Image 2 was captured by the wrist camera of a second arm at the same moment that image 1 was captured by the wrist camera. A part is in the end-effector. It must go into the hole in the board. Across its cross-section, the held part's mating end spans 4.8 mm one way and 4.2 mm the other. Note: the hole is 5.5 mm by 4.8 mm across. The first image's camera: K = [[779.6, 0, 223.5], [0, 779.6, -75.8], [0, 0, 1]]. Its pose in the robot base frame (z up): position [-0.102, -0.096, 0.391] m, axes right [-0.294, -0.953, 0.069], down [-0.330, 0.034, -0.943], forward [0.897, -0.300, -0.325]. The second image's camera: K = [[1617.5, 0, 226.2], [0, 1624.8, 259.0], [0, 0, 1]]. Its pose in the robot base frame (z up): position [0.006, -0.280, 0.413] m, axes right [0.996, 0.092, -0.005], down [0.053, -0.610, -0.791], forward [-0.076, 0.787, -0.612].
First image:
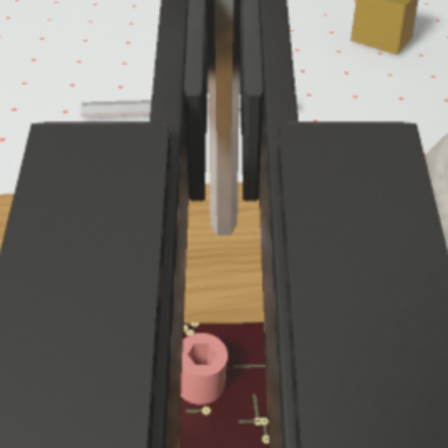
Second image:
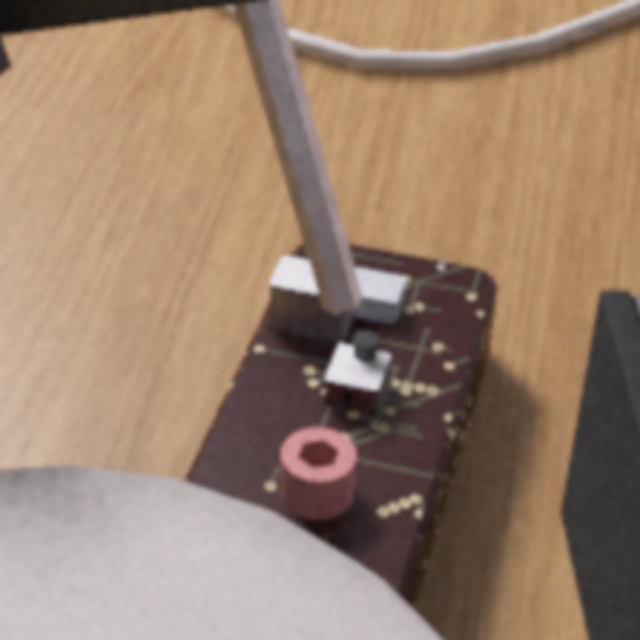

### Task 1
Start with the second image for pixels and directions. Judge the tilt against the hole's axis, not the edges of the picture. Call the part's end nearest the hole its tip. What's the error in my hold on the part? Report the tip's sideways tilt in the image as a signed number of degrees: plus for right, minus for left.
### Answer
16°
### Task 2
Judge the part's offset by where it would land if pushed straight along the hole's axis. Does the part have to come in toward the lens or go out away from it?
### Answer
out
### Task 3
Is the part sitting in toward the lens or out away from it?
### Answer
in
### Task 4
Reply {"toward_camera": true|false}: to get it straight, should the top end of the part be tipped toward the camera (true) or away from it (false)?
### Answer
{"toward_camera": true}
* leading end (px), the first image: (223, 225)
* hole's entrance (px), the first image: (202, 354)
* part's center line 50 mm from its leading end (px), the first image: (223, 26)
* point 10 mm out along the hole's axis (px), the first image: (205, 312)
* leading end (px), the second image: (343, 304)
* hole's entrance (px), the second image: (318, 453)
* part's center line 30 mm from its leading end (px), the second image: (274, 65)
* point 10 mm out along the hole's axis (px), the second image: (320, 395)
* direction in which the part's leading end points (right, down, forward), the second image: [0.27, 0.86, 0.43]
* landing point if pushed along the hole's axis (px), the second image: (334, 472)
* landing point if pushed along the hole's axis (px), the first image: (214, 341)
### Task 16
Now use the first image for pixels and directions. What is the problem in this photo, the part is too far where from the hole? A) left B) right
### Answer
B
